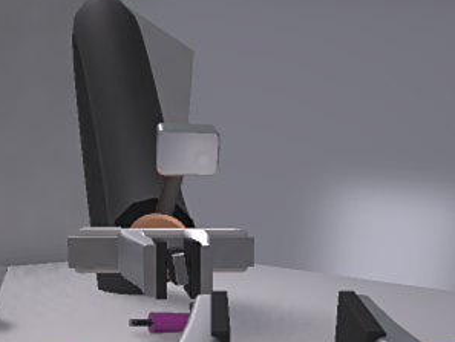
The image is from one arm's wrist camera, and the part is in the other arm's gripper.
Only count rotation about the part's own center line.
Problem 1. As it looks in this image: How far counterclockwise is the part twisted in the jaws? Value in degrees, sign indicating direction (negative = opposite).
10
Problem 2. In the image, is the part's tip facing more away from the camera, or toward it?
toward
